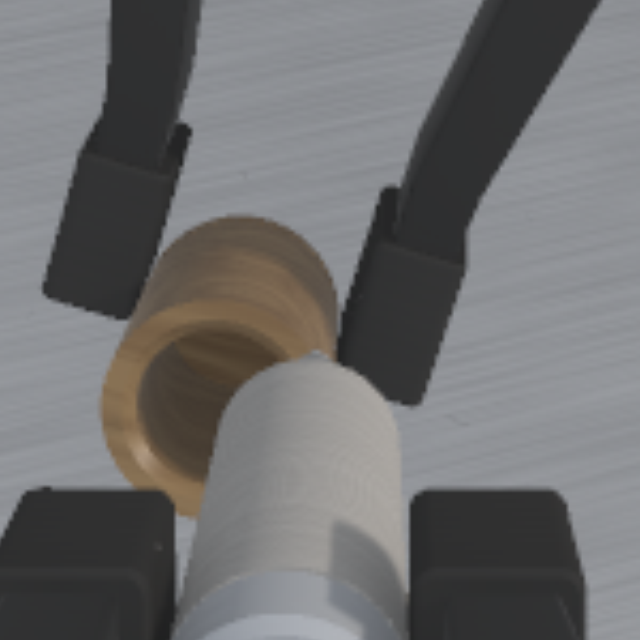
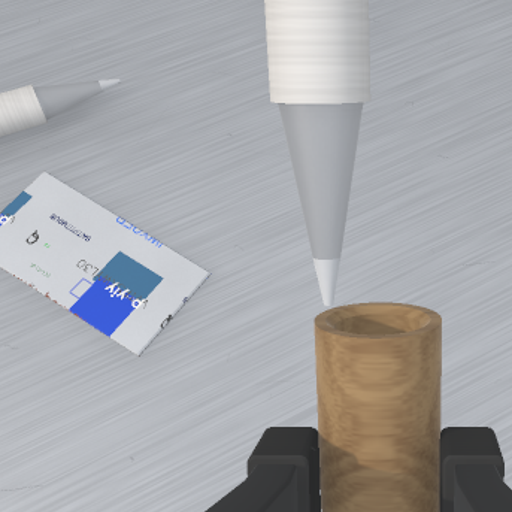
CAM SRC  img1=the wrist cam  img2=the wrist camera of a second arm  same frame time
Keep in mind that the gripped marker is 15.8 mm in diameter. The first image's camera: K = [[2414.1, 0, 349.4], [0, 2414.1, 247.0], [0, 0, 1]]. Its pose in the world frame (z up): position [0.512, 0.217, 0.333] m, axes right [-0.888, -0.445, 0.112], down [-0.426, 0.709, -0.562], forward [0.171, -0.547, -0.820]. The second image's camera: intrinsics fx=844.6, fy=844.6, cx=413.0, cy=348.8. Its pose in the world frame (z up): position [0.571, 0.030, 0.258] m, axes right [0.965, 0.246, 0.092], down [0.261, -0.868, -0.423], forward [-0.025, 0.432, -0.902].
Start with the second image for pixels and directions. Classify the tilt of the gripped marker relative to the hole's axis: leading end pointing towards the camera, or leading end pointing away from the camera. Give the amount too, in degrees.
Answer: 1° away
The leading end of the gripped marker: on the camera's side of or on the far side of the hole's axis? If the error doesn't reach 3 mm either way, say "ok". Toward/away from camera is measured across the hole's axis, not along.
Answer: camera's side
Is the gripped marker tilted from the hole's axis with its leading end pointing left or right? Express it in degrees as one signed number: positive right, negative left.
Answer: 0
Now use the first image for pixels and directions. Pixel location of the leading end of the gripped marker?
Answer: (316, 357)
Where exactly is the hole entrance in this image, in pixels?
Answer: (215, 411)
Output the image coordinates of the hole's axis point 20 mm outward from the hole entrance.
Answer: (200, 468)
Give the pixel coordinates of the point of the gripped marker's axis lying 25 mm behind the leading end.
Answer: (310, 423)
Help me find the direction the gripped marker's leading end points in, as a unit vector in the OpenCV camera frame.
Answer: [0.01, -0.19, 0.98]
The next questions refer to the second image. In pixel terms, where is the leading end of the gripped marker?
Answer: (328, 304)
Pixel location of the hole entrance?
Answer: (378, 319)
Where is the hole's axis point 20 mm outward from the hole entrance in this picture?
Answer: (376, 210)
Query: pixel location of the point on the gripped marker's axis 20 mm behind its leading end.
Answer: (324, 186)
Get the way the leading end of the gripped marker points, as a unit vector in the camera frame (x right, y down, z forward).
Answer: [0.00, 0.94, 0.33]
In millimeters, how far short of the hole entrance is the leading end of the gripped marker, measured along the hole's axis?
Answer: 6 mm
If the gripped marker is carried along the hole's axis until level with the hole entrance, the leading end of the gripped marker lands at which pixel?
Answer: (329, 335)
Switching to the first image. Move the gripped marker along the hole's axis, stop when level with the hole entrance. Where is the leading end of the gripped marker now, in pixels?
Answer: (317, 343)
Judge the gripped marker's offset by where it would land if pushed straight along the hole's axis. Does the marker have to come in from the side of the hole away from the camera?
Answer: No
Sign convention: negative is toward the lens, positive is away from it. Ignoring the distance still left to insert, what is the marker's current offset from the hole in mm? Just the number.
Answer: -9
